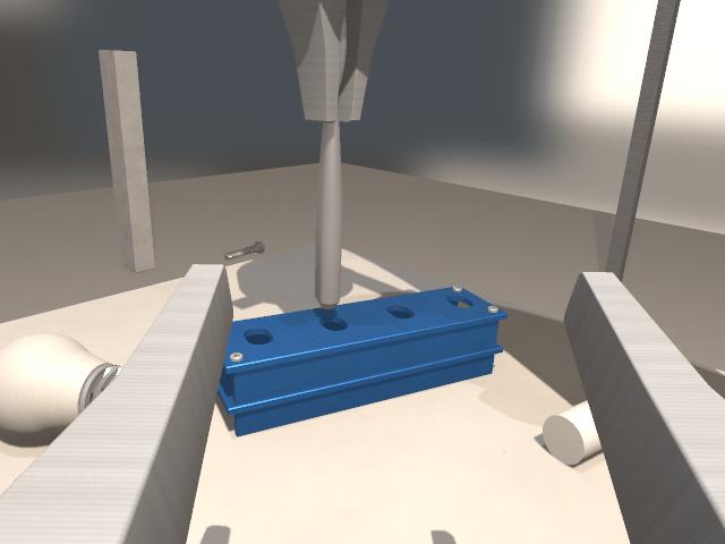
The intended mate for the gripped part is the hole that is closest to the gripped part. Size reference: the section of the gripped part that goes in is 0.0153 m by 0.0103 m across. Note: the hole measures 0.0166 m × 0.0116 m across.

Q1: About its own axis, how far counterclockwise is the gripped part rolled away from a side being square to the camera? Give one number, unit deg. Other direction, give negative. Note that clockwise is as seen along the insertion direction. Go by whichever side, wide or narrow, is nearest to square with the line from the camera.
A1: 19
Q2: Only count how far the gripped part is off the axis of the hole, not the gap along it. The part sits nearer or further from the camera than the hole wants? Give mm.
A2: Further, 6.8 mm.
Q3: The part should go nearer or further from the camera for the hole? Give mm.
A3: Nearer, 6.8 mm.
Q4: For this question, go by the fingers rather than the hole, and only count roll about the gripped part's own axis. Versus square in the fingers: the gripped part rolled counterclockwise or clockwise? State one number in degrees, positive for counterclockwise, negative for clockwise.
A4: -26
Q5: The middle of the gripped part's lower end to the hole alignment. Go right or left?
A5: Right
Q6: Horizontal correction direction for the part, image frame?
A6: right
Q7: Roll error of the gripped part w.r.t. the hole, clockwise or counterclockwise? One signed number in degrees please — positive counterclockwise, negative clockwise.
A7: -5
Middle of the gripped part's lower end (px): [327, 305]
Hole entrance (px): [333, 323]
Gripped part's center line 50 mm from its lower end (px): [329, 203]
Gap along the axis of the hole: 6.0 mm
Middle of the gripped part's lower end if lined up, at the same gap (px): [333, 311]
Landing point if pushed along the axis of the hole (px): [326, 317]
